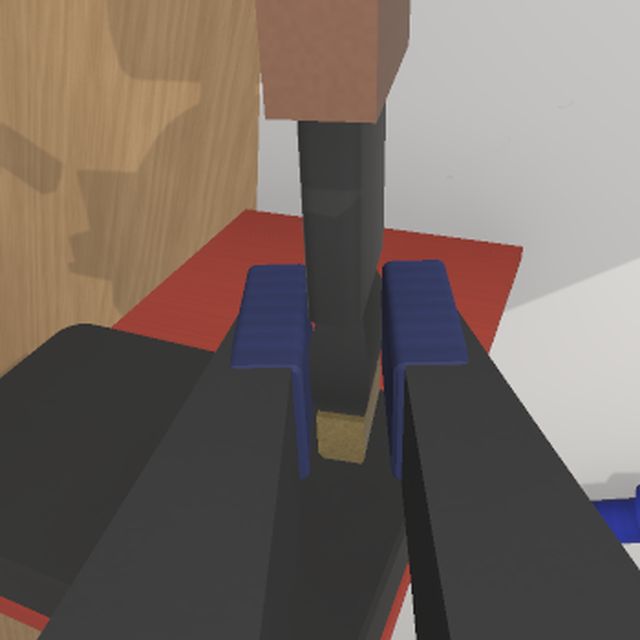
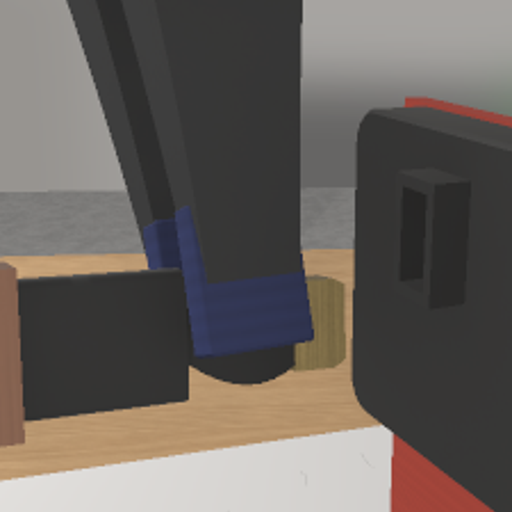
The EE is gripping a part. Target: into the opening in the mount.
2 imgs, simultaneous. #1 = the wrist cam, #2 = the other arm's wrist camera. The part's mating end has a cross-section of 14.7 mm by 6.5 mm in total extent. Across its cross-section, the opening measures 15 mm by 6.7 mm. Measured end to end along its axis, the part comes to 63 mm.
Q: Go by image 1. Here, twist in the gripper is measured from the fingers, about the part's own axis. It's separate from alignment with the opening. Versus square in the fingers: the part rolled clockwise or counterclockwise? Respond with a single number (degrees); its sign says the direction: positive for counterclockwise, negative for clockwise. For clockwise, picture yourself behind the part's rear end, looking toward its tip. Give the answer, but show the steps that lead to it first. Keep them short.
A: Across its tip, its midline runs from [332, 427] to [368, 432]
Square in the fingers, that would run from [332, 429] to [369, 429]
So it's rolled about 12° clockwise
Final answer: -12
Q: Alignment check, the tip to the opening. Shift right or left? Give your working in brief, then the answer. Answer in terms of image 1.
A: Tip at [350, 429], opening at [181, 491]
Gap along the axis ≈ 2.3 mm
Pushed straight in, it lands at [350, 440]
Its miss has a component of 174.3 px right
Scale that way ≈ 6.78 px/mm
Offset = 174.3 / 6.78 = 25.7 mm
Final answer: Left
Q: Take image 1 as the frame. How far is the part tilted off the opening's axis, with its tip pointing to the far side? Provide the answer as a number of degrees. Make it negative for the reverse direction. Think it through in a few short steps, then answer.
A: If it were straight, the part would be seen about 47° from end-on
It's seen about 44° from end-on
Its rear end leans 47 - 44 = 3° to the near side, so its tip points to the far side
Final answer: 3
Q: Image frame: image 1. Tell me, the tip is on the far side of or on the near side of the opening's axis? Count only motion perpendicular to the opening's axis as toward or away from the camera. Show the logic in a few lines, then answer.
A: Image 1: tip at [350, 429], opening at [181, 491]
Image 2: tip at [337, 319], opening at [412, 239]
Let g be the gap along the axis, d the offset away from image 1's camera, and s the offset to the right in image 1
s ≈ 25.7 mm
In image 1 it looks 2.5 mm out along the axis: 0.69 g + 0.71 d - 0.13 s = 2.5
In image 2 it looks 14.1 mm out along the axis: 0.86 g - 0.12 d + 0.5 s = 14.1
Solving: g = 2.3 mm, d = 6.0 mm
Final answer: Far side
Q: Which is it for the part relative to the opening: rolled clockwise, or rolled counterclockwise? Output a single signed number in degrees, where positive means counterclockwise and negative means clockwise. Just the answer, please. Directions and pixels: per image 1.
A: 10
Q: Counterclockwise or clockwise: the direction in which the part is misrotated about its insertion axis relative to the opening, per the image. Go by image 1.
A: counterclockwise
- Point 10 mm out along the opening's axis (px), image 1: [169, 440]
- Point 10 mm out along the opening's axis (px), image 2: [353, 246]
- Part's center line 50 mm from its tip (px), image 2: [33, 348]
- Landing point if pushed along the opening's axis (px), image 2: [349, 317]
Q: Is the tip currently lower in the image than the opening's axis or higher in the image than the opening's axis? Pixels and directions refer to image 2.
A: Lower
